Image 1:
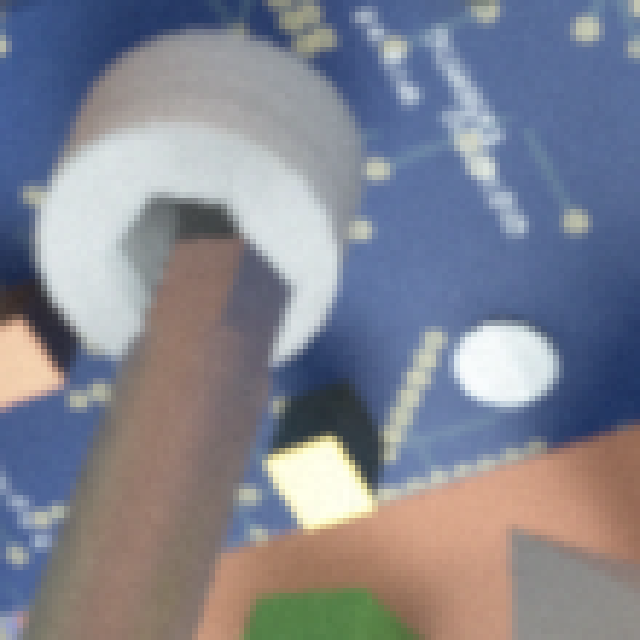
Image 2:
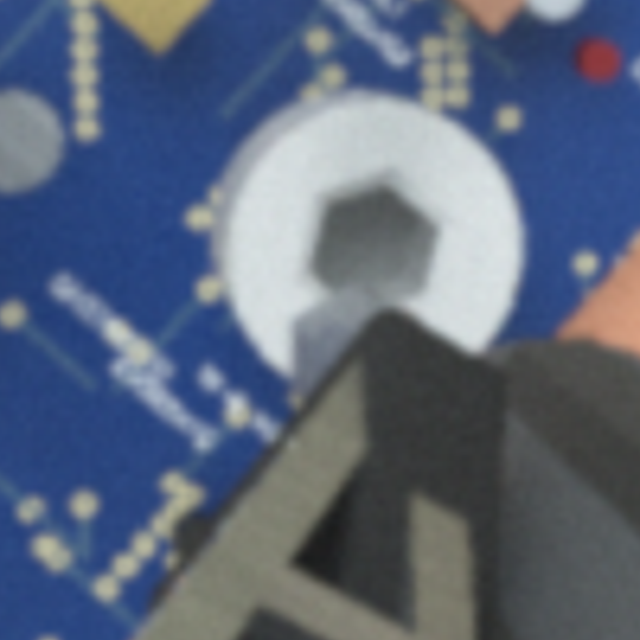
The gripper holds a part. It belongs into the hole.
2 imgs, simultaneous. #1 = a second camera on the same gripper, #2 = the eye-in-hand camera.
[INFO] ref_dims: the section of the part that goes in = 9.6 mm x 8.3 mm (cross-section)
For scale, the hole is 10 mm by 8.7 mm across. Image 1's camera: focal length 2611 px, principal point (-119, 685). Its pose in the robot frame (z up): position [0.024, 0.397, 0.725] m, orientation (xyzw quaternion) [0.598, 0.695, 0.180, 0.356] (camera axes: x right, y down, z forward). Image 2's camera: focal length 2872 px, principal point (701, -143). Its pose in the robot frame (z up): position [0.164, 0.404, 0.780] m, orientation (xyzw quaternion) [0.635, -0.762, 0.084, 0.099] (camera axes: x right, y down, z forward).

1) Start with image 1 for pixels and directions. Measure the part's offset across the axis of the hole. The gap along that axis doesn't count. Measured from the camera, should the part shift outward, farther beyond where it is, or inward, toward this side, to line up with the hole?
Outward
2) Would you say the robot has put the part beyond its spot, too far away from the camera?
No
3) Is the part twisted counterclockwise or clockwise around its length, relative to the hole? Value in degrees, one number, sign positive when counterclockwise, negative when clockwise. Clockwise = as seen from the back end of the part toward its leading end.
11.6
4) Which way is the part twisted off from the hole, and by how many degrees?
Counterclockwise, 11.6°
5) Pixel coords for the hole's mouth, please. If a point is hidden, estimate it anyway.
(183, 259)
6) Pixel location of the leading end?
(224, 287)
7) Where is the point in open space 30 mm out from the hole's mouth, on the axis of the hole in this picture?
(85, 534)
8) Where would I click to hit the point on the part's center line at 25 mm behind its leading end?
(144, 528)
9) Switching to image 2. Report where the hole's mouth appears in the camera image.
(377, 252)
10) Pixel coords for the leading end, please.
(351, 350)
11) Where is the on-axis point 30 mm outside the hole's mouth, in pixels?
(449, 315)
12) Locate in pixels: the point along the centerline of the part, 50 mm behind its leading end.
(485, 508)
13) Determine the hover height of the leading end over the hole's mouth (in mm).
9 mm
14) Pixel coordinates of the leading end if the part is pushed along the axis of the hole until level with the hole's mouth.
(334, 330)
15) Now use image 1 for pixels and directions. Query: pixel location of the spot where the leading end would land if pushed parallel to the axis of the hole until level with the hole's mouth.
(249, 213)
